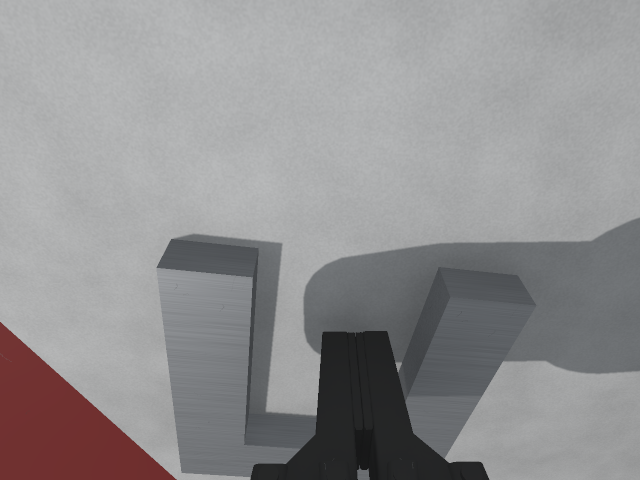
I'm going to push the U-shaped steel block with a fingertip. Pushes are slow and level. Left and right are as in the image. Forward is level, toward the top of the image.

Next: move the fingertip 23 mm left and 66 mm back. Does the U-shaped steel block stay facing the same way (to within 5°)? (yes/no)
yes

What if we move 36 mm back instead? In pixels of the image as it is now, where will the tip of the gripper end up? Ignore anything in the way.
(349, 416)
